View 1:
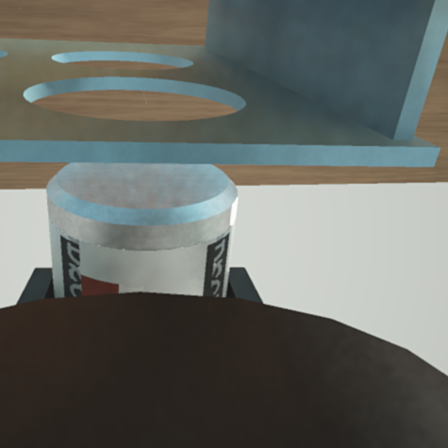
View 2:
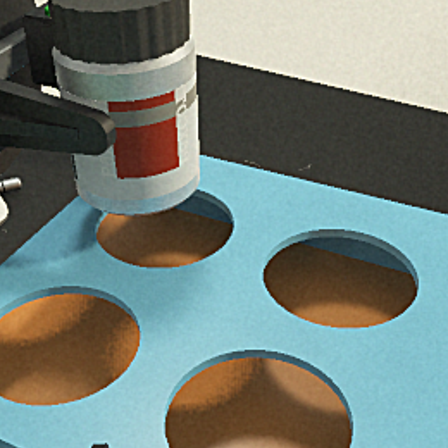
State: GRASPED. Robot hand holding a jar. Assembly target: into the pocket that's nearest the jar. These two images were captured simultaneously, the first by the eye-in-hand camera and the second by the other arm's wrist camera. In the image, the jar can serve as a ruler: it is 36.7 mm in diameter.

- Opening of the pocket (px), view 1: [135, 109]
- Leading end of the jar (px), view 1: [142, 175]
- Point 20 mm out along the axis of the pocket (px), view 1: [132, 202]
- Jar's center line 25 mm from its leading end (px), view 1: [140, 285]
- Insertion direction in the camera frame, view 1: [0.04, -0.88, -0.47]
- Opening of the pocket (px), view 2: [164, 223]
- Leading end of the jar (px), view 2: [138, 185]
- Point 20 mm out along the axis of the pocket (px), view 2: [160, 166]
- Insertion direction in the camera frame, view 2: [0.03, 0.71, 0.70]
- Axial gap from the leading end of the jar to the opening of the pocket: 10.6 mm
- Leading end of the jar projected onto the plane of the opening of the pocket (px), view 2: [141, 214]
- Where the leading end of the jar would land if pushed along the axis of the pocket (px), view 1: [145, 120]
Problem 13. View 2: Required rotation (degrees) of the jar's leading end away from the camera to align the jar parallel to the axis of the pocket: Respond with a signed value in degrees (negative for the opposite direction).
+1
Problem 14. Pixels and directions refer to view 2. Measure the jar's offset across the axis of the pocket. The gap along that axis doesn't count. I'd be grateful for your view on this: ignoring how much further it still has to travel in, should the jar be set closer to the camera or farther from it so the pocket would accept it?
closer
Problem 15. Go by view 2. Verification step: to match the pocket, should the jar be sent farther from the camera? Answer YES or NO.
NO
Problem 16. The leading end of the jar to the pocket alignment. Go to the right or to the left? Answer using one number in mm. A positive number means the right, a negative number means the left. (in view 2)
+6.7
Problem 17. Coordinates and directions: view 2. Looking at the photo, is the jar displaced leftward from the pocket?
Yes
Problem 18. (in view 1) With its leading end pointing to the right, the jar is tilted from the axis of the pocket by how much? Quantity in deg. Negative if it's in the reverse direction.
-1
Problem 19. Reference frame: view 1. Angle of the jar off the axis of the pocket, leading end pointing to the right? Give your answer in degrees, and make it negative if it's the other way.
-1
